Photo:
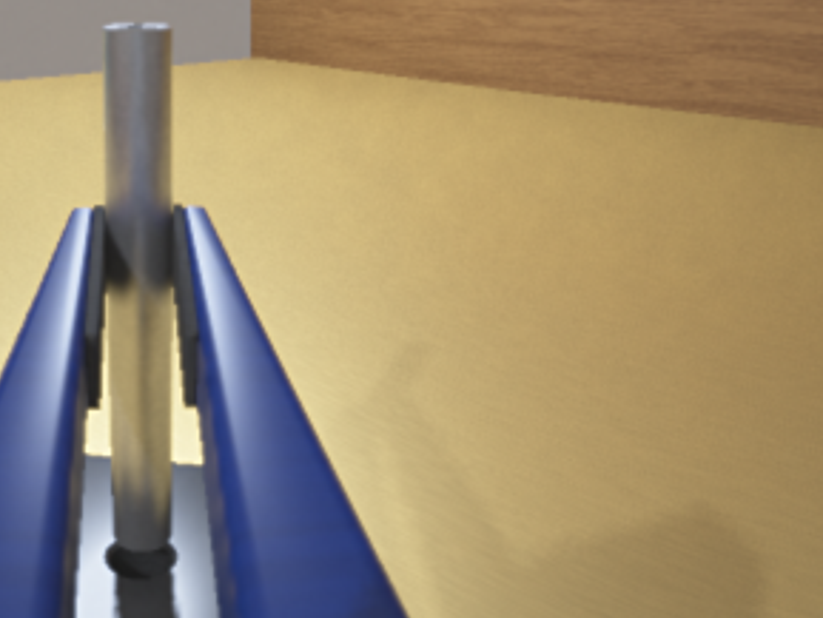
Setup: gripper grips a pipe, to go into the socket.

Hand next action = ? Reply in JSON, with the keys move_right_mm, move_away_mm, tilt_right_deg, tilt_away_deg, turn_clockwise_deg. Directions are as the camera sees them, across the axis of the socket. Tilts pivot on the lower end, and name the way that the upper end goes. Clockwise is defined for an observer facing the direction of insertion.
{"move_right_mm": -0.4, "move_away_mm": 0.1, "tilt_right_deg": 0, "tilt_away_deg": 0, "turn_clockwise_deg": 0}
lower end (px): (142, 533)
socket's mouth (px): (140, 556)
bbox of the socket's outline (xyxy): [109, 538, 172, 576]
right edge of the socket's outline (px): (172, 556)
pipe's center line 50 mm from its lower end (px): (139, 280)
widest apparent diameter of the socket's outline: 63 px
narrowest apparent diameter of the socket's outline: 38 px
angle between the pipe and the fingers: 101 degrees
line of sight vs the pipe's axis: 51 degrees
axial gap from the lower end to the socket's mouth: 6 mm
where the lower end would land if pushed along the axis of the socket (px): (142, 556)
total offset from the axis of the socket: 0 mm
